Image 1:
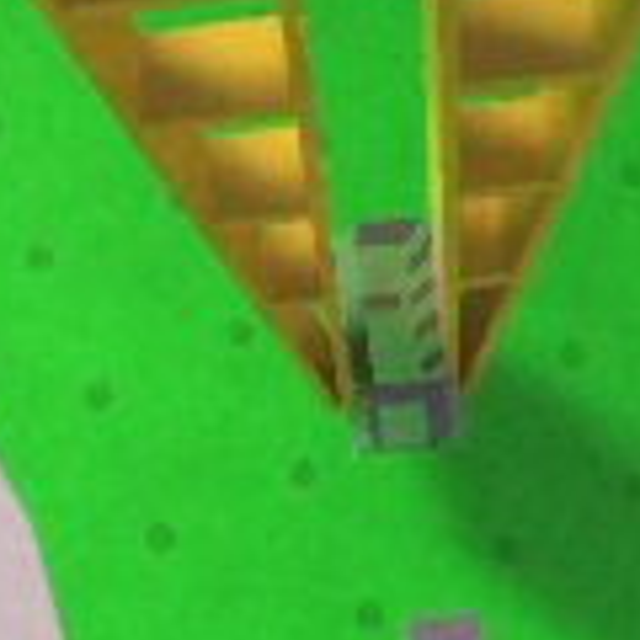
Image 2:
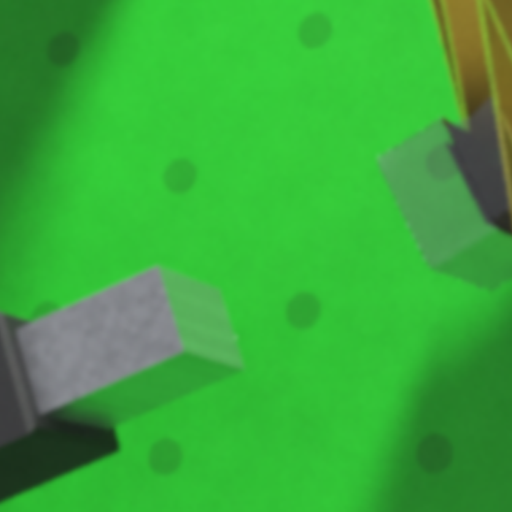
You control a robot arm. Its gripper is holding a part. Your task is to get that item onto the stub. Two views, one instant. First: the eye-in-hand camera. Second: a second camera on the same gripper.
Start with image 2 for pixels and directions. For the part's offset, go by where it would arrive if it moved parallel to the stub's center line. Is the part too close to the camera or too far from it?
Too far
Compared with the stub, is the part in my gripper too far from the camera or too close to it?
It's too far from the camera.
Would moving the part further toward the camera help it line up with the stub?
Yes
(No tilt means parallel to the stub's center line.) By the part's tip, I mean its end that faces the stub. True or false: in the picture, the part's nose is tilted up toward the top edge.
False
